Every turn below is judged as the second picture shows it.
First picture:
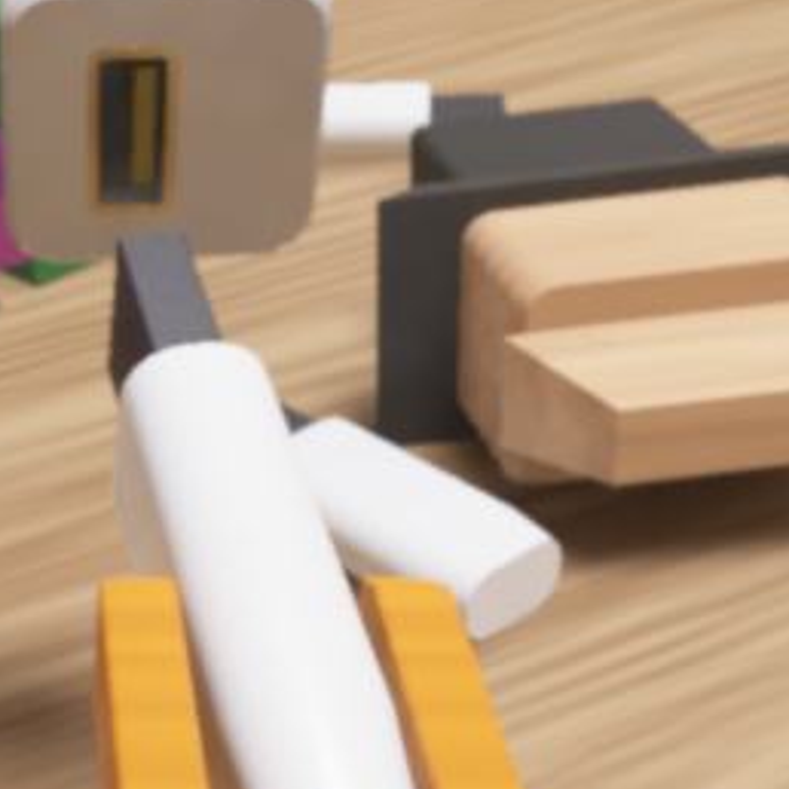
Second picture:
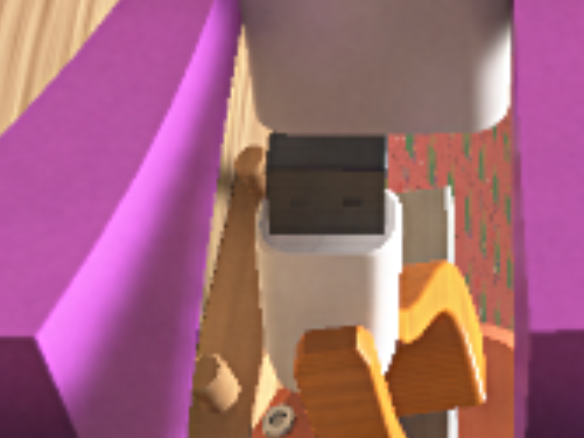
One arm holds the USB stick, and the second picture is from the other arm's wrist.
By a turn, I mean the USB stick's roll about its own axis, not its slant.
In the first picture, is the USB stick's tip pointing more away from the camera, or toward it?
away
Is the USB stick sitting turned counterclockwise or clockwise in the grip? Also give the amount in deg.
0°
